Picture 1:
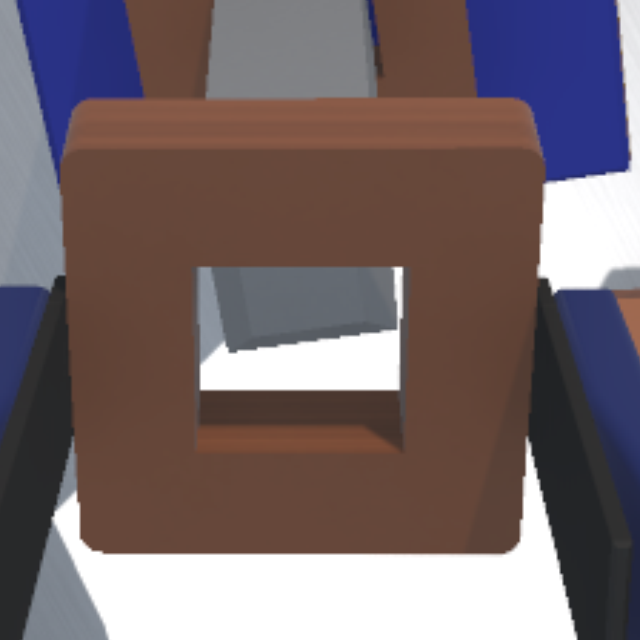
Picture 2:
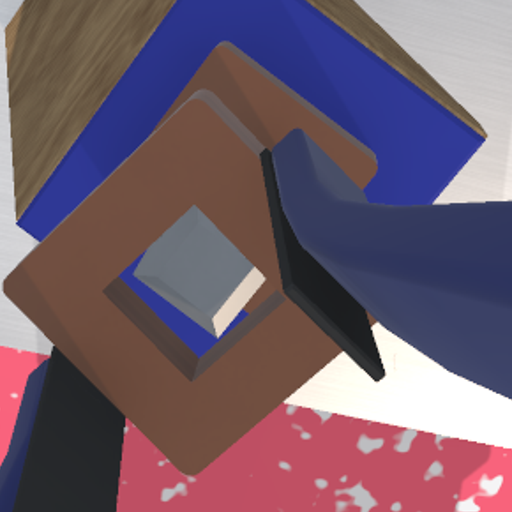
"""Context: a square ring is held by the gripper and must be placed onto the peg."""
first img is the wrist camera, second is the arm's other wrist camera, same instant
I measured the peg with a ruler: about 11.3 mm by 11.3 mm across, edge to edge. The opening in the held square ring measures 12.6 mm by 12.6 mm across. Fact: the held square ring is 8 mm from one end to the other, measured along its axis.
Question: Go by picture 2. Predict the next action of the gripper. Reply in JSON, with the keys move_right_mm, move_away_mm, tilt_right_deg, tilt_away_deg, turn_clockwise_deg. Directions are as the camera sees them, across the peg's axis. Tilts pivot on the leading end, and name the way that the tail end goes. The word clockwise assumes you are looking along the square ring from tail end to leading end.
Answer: {"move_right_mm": 0.3, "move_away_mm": 0.1, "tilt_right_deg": 0, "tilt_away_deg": 0, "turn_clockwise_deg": -9}
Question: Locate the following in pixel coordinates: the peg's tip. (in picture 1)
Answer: (299, 279)
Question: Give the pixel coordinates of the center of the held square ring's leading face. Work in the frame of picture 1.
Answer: (299, 302)
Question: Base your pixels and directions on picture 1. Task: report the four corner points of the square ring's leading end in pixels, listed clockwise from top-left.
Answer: (70, 97), (533, 95), (508, 488), (90, 487)
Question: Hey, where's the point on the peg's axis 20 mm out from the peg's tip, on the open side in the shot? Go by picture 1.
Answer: (301, 446)
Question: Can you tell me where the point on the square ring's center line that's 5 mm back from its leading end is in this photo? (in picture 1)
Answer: (300, 341)
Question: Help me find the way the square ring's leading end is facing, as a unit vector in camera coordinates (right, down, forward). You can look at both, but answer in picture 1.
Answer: [0.03, -0.50, 0.86]
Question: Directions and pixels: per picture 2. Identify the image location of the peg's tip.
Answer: (205, 271)
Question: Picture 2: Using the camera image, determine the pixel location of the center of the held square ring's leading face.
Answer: (200, 275)
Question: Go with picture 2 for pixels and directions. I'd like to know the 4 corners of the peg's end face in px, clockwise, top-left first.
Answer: (198, 222), (255, 265), (212, 318), (156, 276)
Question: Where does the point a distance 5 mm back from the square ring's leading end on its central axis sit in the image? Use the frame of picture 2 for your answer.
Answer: (195, 288)
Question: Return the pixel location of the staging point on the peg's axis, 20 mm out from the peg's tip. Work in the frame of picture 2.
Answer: (183, 328)
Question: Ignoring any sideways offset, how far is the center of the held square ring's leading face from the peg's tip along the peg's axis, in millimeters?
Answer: 2 mm
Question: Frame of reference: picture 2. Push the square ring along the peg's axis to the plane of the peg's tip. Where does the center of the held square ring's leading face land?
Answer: (203, 268)
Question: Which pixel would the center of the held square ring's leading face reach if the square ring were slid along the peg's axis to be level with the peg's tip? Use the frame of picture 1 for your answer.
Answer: (299, 283)
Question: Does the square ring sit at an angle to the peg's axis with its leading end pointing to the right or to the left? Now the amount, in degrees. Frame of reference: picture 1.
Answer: 0°
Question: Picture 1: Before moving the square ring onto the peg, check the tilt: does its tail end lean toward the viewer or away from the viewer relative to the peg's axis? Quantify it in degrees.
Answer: 0°
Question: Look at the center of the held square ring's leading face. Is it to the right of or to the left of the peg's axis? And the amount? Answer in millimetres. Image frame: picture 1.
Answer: 0 mm
